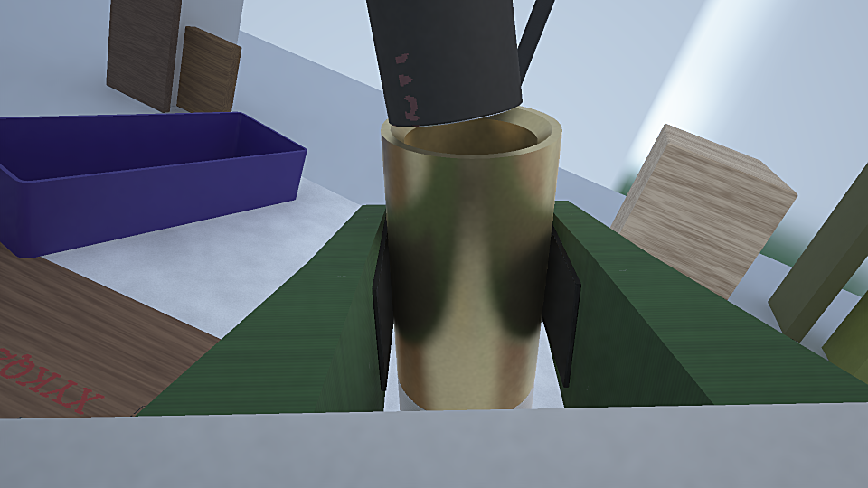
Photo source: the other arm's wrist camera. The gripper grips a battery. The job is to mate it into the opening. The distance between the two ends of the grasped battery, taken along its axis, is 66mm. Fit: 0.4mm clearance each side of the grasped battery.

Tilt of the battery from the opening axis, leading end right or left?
Right
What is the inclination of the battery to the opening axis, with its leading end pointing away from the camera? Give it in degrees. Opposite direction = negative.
-9
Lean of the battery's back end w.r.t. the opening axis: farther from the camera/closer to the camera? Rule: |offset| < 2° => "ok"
Farther
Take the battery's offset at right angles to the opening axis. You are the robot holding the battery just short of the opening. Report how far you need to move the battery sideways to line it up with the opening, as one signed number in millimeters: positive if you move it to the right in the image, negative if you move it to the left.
+2.1 mm
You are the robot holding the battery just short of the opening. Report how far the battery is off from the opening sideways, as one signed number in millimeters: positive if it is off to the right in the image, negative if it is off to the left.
-2.1 mm
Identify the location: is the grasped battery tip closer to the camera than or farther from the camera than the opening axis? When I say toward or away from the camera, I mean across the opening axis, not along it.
Closer
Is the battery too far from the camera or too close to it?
Too close to the camera, by 2.4 mm.
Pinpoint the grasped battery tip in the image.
[455, 114]
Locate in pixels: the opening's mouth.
[470, 125]
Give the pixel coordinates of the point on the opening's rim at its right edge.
[538, 125]
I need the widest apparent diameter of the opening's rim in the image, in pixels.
135 px
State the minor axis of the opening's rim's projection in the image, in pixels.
42 px
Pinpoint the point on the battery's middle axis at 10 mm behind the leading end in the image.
[444, 36]
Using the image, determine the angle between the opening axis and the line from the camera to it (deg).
72°
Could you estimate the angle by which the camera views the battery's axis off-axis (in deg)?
83°
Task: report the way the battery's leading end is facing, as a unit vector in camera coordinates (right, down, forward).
[0.16, 0.92, 0.35]
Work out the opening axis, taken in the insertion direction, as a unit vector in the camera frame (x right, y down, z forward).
[0.02, 0.86, 0.51]
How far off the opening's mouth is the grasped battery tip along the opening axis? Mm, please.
2.4 mm
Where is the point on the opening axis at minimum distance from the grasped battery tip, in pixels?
[470, 109]
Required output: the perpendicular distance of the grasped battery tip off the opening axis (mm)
3.2 mm
